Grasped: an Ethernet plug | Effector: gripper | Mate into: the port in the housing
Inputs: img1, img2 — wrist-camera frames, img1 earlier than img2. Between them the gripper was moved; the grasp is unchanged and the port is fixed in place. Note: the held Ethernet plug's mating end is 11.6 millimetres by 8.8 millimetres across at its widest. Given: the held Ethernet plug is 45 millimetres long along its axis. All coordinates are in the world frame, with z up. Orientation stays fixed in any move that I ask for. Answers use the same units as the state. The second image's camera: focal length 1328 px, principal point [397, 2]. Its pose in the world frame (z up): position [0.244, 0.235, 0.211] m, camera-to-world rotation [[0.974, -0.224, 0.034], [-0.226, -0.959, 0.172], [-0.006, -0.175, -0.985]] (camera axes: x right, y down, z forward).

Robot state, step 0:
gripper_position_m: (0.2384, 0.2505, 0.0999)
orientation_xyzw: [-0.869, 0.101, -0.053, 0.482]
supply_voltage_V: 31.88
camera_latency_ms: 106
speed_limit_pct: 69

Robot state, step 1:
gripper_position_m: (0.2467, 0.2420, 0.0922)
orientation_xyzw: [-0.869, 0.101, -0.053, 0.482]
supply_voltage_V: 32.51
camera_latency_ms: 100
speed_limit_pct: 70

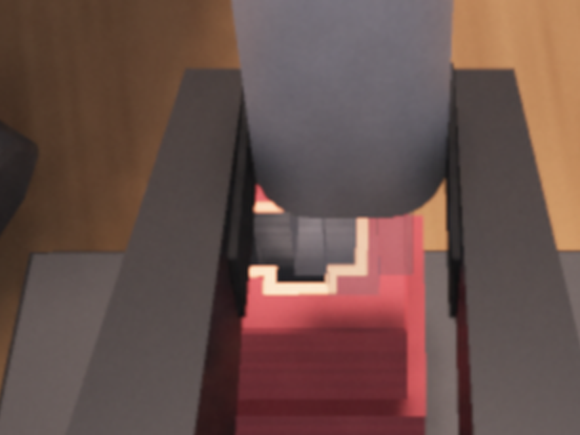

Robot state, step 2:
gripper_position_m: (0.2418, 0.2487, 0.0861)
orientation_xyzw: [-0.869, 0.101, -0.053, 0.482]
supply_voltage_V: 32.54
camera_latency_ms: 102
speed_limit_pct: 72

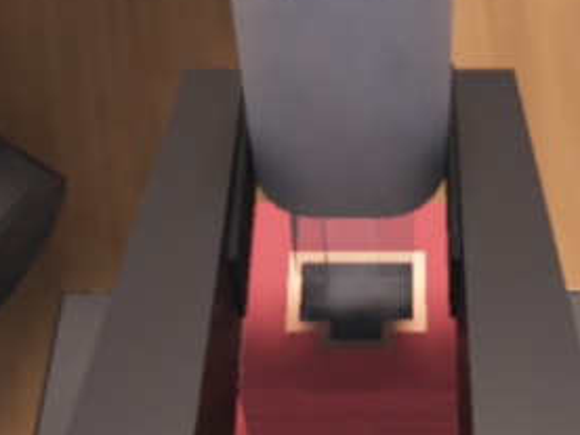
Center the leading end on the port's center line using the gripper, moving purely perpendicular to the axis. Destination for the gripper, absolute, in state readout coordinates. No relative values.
(0.2418, 0.2487, 0.0861)
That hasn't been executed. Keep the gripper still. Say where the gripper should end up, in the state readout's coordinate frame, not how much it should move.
(0.2418, 0.2487, 0.0861)
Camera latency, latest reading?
102 ms
